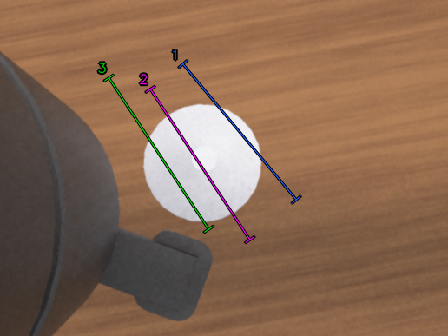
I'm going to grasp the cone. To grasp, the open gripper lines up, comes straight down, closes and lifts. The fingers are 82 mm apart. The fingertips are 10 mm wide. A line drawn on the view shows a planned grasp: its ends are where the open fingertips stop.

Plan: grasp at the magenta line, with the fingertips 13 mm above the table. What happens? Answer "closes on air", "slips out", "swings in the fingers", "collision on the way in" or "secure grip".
slips out
